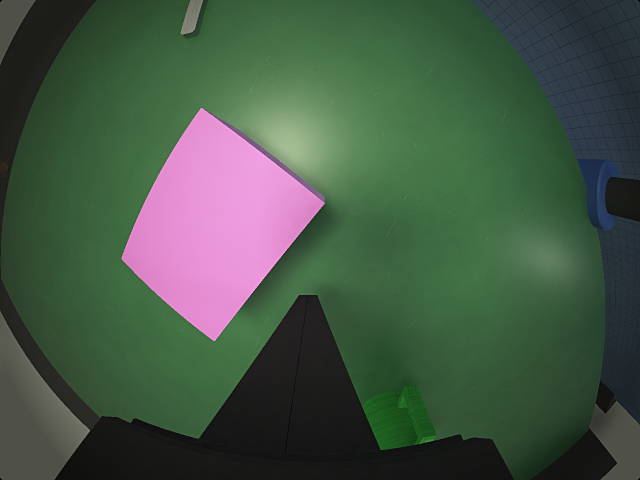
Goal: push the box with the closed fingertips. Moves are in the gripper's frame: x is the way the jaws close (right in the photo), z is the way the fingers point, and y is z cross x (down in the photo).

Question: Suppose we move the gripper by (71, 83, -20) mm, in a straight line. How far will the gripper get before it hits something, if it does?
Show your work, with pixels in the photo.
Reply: Path of the gripper's tip: (308, 298) to (408, 402)
Height above the table: 42 mm to 62 mm
Nothing is in the way.
Answer: All the way

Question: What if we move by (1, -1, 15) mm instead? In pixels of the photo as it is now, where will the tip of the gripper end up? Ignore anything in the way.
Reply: (311, 286)

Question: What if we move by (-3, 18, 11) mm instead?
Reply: (306, 314)

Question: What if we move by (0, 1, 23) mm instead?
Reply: (310, 285)

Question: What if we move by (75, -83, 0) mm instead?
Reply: (432, 161)

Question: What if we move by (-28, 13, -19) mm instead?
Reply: (259, 331)

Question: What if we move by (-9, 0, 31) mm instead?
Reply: (298, 279)
